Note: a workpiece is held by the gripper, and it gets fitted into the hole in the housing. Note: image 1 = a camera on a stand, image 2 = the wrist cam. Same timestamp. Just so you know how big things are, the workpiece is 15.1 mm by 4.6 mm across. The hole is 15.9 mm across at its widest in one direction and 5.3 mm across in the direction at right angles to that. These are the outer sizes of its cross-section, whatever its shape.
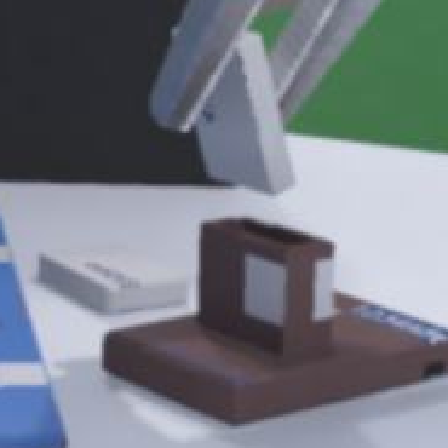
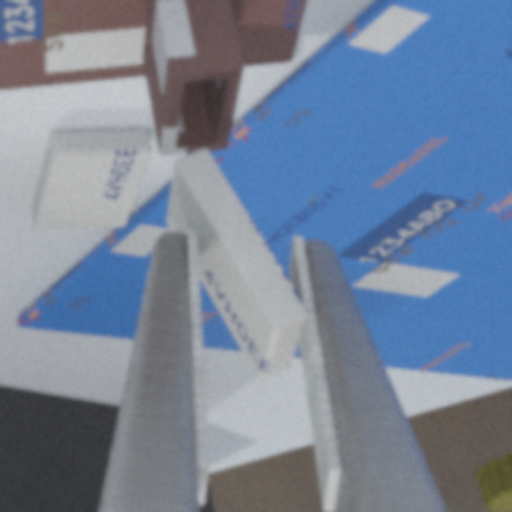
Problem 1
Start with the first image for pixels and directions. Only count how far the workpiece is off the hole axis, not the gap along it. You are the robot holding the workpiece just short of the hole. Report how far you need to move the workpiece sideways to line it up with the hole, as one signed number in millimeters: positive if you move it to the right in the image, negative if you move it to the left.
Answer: +2 mm
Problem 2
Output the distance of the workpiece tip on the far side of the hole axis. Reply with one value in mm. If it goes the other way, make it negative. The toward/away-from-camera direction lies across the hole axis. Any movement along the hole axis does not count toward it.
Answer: 7
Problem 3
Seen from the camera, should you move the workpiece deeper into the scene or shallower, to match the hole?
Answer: Shallower
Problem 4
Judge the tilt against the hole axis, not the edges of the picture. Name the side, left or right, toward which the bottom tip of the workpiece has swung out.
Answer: right
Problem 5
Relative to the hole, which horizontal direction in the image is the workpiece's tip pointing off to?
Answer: Right
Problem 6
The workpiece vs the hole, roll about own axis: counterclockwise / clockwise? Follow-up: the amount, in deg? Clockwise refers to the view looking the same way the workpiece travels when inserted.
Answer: 0°
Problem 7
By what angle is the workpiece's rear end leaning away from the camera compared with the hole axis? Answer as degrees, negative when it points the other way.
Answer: -13
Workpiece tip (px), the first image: (252, 182)
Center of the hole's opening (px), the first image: (266, 231)
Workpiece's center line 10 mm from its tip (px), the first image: (237, 121)
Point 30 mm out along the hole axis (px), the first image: (274, 24)
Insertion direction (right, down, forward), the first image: [-0.04, 0.99, 0.14]
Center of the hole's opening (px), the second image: (200, 114)
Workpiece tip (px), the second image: (183, 182)
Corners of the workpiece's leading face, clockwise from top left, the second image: (174, 158), (202, 146), (192, 203), (166, 215)
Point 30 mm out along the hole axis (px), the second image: (247, 344)
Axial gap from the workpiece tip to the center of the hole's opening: 6 mm
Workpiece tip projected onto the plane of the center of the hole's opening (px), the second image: (176, 143)
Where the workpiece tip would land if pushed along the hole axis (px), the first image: (251, 219)
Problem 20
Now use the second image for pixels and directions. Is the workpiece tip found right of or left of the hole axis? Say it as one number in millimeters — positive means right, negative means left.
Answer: -4
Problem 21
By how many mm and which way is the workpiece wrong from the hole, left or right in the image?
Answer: 4 mm left
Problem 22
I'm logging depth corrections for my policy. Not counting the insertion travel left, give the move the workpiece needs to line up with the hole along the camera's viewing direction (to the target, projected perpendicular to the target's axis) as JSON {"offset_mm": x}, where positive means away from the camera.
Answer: {"offset_mm": -6}
